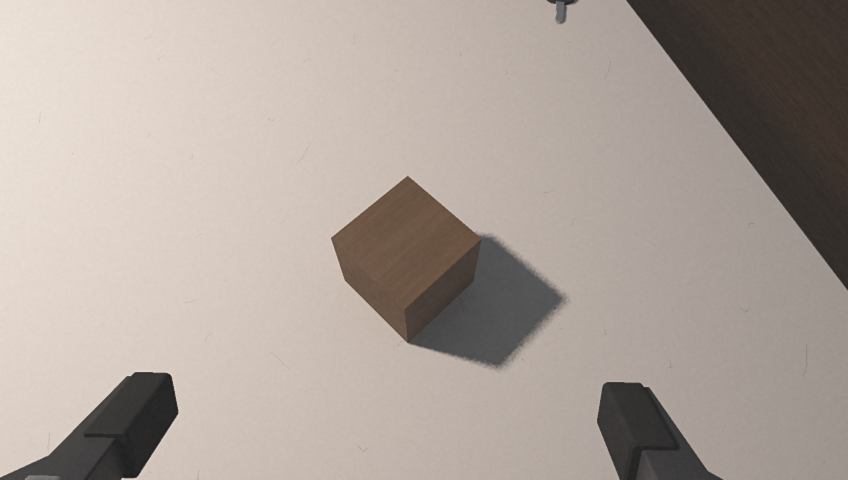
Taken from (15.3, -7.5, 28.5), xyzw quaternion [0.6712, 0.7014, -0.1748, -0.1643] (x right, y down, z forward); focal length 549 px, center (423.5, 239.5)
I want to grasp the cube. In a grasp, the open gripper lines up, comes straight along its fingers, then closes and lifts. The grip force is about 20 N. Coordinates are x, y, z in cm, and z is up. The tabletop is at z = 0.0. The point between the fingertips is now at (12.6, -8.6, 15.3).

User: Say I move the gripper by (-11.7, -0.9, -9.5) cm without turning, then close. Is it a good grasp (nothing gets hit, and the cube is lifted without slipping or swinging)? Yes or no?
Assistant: No
